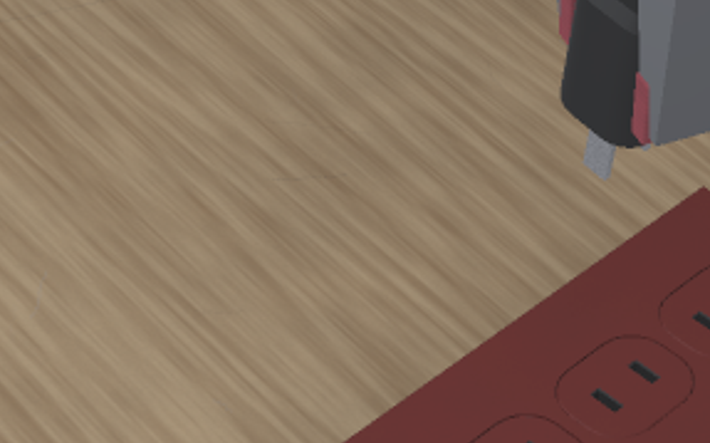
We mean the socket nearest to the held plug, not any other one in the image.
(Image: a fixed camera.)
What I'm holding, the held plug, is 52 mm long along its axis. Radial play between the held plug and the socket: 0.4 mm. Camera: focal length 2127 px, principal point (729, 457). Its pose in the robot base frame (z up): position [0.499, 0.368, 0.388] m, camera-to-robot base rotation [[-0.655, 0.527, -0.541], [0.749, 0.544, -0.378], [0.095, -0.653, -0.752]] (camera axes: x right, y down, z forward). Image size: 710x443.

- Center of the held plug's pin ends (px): (616, 156)
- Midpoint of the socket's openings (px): (625, 385)
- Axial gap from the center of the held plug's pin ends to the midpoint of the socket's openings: 6.17 cm
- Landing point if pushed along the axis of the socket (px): (601, 358)
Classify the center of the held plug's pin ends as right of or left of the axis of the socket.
Left
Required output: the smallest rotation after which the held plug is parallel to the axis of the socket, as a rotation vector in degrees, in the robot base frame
[9, -2, 0]
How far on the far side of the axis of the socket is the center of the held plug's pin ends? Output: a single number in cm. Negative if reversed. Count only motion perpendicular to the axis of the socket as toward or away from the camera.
0.79
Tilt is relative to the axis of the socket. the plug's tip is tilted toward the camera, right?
no
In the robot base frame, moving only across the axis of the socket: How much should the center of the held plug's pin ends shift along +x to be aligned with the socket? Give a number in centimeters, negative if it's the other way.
0.22
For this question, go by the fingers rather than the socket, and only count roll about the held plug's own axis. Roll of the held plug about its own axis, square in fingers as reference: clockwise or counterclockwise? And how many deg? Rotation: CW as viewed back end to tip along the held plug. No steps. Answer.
22° counterclockwise
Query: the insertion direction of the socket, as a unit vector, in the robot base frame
[0.00, 0.00, -1.00]
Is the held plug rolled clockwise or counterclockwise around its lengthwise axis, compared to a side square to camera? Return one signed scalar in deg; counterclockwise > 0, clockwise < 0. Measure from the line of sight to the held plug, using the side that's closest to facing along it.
-33
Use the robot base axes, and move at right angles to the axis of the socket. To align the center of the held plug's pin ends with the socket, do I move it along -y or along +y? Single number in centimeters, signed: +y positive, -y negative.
0.97
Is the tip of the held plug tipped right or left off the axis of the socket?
Left
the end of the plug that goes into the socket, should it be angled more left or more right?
right
